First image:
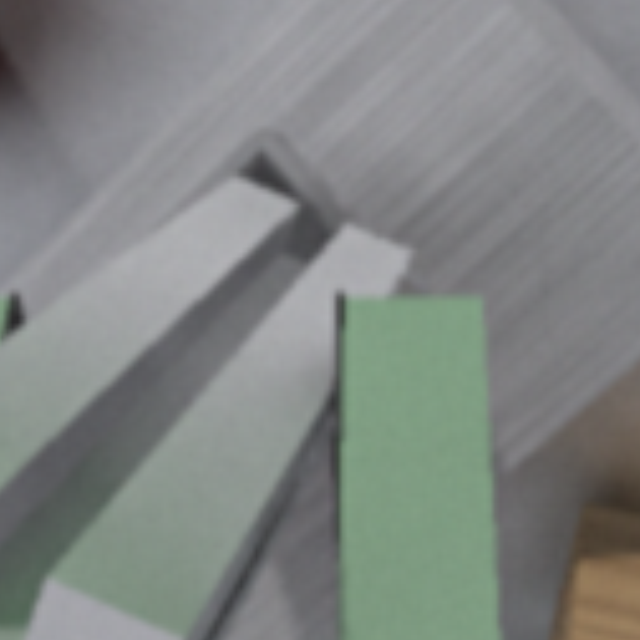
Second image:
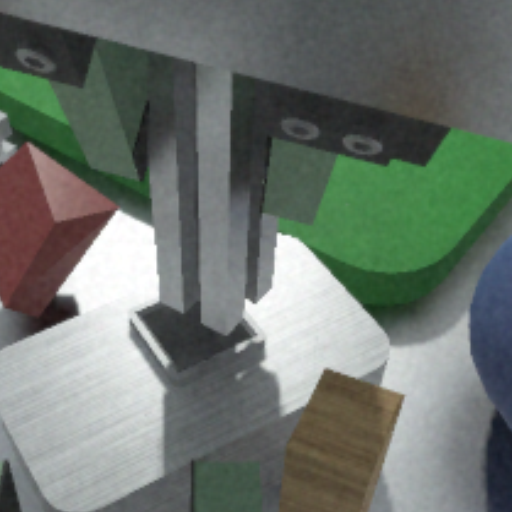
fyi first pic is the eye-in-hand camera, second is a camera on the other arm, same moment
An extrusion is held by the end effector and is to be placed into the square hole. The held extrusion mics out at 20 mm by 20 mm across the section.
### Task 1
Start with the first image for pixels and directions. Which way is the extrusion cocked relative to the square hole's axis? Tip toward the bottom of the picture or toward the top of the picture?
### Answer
Down

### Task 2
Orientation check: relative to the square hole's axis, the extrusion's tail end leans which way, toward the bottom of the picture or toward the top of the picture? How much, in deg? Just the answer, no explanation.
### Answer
Up, 2°

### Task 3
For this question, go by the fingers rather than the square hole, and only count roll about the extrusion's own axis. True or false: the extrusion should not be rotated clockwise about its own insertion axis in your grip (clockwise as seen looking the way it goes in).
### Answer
True

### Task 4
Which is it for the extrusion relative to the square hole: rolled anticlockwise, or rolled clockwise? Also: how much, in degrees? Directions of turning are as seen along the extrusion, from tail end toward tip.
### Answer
Anticlockwise, 24°

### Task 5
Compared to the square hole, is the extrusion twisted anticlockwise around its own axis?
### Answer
Yes

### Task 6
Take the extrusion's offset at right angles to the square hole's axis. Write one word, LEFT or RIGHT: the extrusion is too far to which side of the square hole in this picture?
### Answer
RIGHT

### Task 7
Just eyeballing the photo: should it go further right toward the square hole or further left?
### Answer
It should go further left.

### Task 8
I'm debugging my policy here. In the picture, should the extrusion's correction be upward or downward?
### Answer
Downward

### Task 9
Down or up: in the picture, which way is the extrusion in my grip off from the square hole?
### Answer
up
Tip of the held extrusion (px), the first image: (288, 300)
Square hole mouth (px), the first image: (261, 295)
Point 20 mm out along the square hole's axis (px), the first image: (218, 346)
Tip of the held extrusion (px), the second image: (216, 293)
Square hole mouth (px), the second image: (195, 323)
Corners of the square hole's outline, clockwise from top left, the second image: (140, 313), (210, 282), (252, 334), (179, 368)
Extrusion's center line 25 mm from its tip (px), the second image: (216, 210)
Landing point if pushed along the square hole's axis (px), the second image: (216, 320)
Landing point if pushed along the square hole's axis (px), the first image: (305, 277)

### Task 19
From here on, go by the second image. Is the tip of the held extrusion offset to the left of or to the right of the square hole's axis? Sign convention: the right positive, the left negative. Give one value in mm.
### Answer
+5.5

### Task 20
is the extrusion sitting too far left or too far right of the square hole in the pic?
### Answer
too far right
